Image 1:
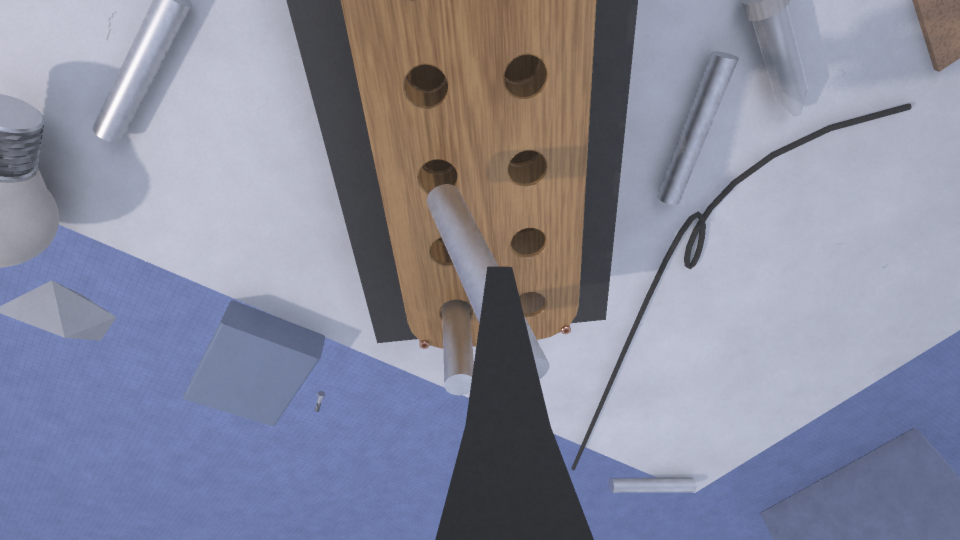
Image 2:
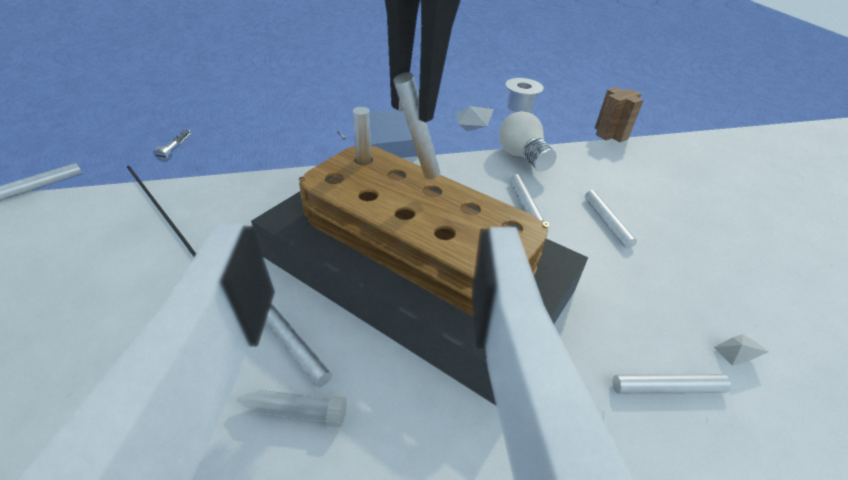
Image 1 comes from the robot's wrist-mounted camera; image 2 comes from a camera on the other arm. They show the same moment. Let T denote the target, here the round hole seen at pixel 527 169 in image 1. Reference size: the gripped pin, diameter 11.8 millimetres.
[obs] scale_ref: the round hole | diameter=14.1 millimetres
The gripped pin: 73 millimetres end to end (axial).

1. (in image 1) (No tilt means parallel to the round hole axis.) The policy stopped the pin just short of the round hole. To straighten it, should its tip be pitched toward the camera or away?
Its tip should be pitched away from the camera.

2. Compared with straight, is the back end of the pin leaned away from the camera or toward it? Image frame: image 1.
Away from the camera

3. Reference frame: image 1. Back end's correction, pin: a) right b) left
b

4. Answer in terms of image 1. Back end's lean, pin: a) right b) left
a

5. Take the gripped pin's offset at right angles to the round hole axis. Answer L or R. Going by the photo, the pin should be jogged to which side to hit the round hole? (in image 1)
R

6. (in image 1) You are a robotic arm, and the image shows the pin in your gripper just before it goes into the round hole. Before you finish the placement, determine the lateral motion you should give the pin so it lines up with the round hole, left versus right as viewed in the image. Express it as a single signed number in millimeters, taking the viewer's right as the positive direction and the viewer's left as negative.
+30 mm
